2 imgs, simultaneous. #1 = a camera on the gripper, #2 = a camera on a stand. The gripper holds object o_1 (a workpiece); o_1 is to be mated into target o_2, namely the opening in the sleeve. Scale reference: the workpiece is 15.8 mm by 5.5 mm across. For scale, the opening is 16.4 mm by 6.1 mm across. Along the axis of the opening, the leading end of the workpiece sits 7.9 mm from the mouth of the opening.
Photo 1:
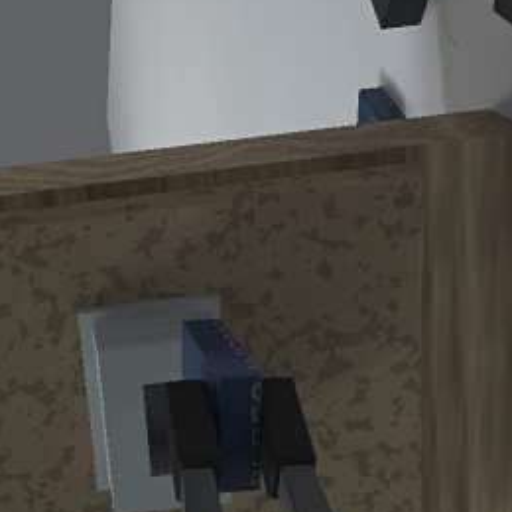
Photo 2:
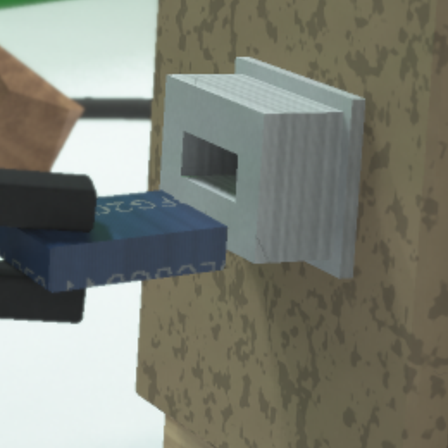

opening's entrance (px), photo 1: [166, 429]
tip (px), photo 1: [200, 370]
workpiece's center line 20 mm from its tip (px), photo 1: [233, 423]
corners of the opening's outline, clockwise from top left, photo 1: [142, 384], [182, 380], [189, 472], [151, 477]
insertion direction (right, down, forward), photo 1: [-0.02, -0.34, 0.94]
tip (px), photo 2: [194, 228]
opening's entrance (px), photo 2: [208, 165]
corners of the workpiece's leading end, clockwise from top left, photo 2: [163, 189], [229, 225], [226, 269], [161, 231]
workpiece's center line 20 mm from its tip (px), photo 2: [47, 246]
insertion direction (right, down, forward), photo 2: [0.87, -0.01, 0.49]
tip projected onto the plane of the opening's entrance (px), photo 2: [252, 226]
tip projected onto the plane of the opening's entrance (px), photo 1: [192, 348]

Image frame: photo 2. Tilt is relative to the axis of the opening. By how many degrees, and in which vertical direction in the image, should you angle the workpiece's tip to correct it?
4° down

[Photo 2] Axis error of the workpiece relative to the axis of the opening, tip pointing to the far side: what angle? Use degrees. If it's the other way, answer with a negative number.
5

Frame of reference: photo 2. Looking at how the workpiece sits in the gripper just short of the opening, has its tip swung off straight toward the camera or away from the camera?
Its tip has swung 5° away from the camera.

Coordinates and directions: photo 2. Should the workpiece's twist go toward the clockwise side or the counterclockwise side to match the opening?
counterclockwise

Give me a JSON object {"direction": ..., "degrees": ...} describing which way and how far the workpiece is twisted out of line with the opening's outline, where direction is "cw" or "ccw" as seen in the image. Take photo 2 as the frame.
{"direction": "cw", "degrees": 5}

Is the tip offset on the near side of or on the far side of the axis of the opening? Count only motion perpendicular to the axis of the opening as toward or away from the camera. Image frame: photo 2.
near side

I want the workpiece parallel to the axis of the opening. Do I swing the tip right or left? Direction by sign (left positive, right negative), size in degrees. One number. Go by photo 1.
-4

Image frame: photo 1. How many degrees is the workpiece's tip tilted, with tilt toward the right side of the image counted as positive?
-4°
